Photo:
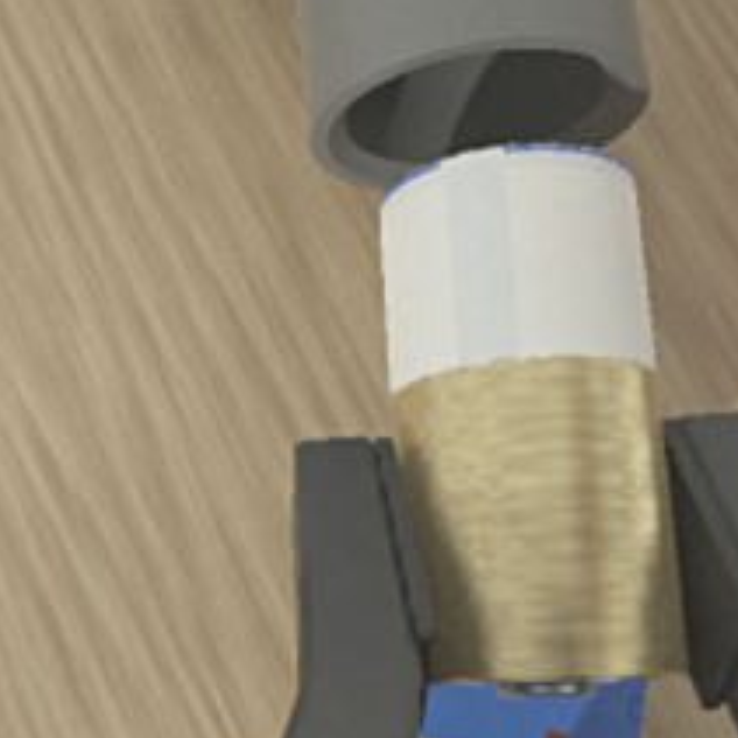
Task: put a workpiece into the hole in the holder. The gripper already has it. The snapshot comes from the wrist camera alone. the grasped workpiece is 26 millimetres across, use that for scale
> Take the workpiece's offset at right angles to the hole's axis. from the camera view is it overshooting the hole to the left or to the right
to the right
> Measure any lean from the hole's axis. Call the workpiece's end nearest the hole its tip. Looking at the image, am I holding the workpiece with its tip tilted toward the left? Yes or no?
No
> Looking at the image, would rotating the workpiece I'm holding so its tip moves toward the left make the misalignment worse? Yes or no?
No
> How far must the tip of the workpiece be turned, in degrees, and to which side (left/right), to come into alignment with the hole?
2 degrees, left
